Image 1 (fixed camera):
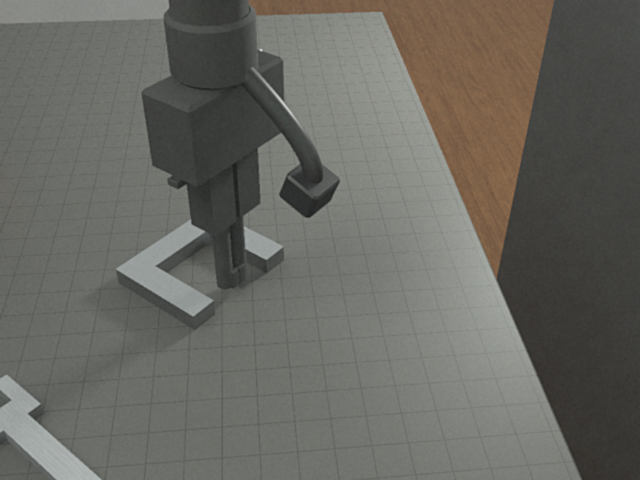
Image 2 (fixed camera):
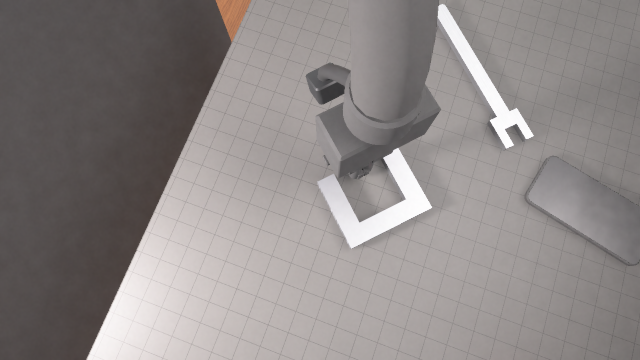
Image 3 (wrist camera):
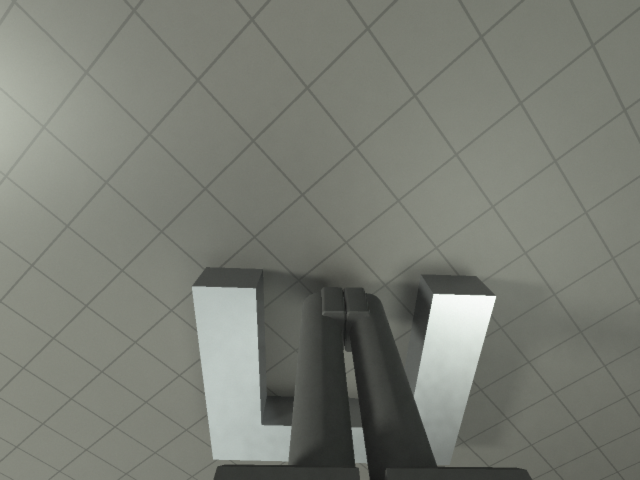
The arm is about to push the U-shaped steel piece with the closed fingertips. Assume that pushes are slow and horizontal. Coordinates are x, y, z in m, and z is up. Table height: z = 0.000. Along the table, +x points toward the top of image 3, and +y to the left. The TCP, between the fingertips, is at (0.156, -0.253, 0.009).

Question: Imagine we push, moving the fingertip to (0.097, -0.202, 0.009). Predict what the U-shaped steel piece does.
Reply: It slides, and turns counterclockwise by about 35° (seen from above).
